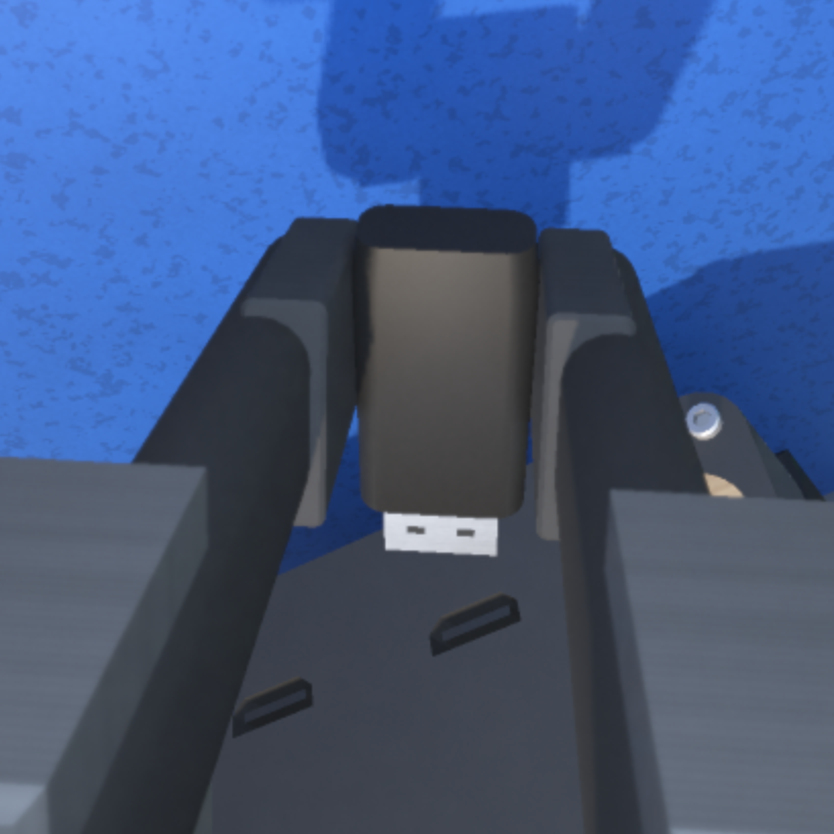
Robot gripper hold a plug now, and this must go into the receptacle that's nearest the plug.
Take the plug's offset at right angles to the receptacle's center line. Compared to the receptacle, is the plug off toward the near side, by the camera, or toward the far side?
Toward the near side, 5.9 mm.
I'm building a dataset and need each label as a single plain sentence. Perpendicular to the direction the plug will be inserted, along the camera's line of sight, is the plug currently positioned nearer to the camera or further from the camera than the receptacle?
It is positioned nearer to the camera.
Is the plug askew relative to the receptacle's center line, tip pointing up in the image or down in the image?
Down
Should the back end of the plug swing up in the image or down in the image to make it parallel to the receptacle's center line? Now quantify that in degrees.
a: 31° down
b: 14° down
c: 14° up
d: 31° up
a
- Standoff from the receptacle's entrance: 24.6 mm
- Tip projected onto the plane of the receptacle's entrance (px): [527, 599]
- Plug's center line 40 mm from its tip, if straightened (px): [254, 405]
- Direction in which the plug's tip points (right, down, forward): [-0.01, 0.84, 0.55]
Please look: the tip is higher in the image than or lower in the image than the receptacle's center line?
Higher
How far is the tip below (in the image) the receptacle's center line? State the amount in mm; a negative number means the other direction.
-6.6
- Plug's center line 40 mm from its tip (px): [445, 300]
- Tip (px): [441, 538]
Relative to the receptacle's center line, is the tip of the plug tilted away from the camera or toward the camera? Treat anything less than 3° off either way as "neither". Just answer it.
Away
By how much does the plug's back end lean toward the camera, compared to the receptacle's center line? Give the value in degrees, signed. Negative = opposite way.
+15
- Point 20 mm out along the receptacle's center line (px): [401, 575]
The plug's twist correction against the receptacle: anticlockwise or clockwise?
The twist correction is anticlockwise.
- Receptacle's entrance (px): [473, 621]
